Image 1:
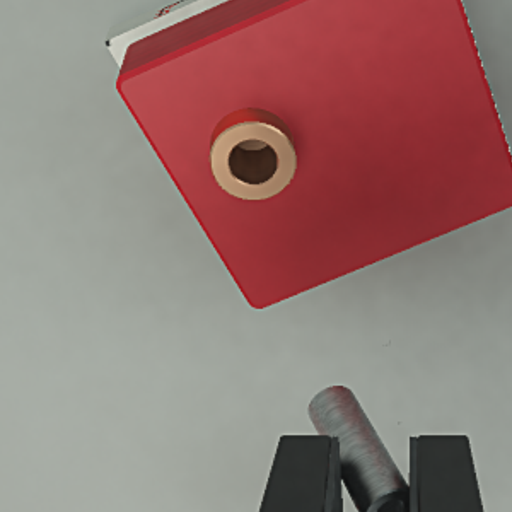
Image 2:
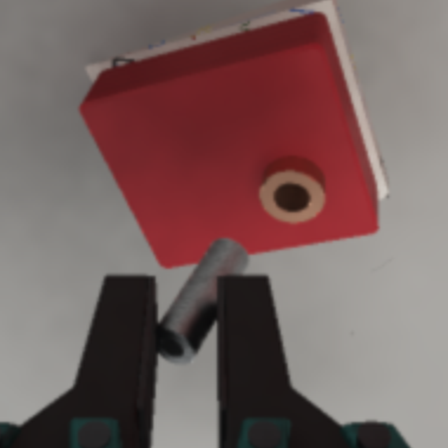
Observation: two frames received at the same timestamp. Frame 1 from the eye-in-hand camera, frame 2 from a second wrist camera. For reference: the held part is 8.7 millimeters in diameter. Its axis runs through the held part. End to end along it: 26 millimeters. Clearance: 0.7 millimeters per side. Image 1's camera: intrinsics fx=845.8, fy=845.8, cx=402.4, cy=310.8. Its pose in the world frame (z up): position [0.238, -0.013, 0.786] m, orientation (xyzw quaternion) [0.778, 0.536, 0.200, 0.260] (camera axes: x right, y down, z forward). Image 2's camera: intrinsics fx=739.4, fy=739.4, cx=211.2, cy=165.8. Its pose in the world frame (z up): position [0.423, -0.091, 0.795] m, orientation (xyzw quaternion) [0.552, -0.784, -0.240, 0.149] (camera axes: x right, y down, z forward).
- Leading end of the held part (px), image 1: (331, 405)
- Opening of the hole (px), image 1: (253, 163)
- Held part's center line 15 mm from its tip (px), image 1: (363, 462)
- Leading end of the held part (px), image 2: (229, 255)
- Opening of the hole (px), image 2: (291, 198)
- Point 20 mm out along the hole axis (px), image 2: (285, 247)
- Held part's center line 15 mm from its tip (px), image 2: (198, 305)
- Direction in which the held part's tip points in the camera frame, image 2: [0.40, -0.53, 0.74]
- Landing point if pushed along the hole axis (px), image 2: (257, 123)
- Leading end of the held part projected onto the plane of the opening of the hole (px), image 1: (310, 255)
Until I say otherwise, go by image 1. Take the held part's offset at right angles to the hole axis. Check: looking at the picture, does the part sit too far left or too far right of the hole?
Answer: Too far right
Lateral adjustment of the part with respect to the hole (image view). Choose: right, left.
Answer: Left
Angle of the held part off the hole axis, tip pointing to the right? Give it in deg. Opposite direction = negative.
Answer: -14.6
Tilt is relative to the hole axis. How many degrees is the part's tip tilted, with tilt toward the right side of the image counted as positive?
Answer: -14.6°
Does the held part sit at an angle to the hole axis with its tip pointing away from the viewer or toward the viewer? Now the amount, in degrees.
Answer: 0.1 deg toward
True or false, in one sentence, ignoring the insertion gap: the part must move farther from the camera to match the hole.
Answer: False, it must not move farther from the camera.
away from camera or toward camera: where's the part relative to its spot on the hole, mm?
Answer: away from camera, 23 mm
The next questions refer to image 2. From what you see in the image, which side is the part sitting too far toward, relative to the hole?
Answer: The left
